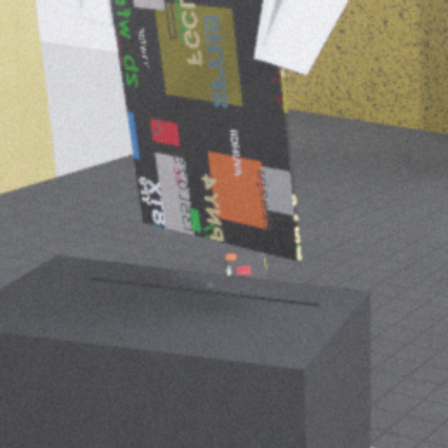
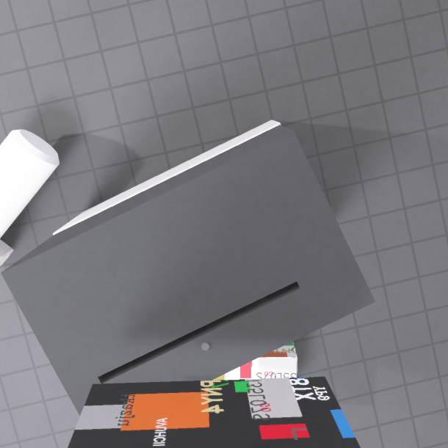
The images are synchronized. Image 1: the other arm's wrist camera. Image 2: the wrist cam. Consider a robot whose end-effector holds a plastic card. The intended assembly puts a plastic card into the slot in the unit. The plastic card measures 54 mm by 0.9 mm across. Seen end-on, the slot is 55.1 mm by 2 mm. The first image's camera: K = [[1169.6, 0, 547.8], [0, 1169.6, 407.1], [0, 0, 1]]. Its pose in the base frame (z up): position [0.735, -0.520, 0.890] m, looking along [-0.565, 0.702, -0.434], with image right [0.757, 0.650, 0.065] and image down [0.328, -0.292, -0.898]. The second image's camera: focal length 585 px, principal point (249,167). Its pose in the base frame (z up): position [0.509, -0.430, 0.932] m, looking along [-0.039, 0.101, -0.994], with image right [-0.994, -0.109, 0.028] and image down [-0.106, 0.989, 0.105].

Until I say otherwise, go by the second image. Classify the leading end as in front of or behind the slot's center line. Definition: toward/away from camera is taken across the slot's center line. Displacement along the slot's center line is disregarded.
Behind

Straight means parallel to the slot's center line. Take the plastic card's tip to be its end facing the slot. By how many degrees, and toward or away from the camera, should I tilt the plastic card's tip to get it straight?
2 degrees, toward the camera.

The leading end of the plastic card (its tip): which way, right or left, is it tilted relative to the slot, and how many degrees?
Left, 3°

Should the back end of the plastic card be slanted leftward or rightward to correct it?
It should be slanted leftward.

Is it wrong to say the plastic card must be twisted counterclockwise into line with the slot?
No

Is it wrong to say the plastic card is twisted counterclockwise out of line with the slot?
Yes
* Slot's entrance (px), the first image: (203,291)
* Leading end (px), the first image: (218,241)
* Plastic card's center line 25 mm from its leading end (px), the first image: (205,134)
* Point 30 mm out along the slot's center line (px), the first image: (195,163)
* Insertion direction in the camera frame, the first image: [-0.07, 0.90, 0.43]
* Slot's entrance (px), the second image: (198,332)
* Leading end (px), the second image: (210,381)
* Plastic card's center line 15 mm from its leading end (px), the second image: (212,413)
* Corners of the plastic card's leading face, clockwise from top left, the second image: (99,383), (318,376), (318,380), (99,387)
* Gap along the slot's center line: 9.6 mm
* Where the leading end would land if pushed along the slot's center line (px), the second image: (212,363)
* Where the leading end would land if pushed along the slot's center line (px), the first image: (220,279)

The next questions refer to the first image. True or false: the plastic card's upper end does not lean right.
true

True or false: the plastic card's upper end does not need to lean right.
false
